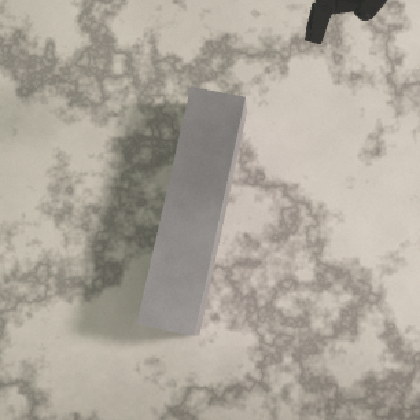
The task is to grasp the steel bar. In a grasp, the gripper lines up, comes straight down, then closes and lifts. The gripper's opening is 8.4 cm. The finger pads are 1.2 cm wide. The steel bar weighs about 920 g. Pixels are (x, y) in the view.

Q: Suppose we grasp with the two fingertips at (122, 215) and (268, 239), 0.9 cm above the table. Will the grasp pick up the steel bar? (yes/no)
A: yes
